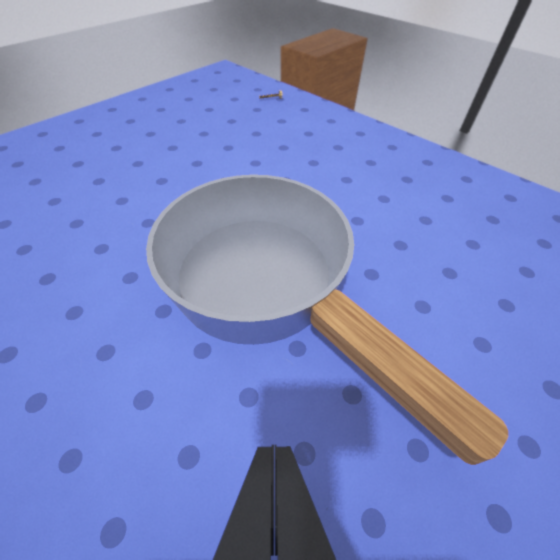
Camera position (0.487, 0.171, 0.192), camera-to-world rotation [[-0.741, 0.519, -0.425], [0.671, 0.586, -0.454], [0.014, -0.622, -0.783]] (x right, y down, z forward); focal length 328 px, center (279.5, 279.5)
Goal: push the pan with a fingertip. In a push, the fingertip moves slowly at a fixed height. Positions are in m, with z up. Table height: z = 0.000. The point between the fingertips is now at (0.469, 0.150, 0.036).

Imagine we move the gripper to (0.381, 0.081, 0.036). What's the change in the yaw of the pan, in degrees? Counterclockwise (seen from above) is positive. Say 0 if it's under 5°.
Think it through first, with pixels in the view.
The push goes from (274, 456) to (305, 263).
In the view, it goes mostly up.
The center of mass is at (260, 267). Projected to the push's height, it's at (259, 246).
The push's line passes right of the center of mass.
Pushing up, right of the center of mass, turns it counterclockwise.
Answer: 19
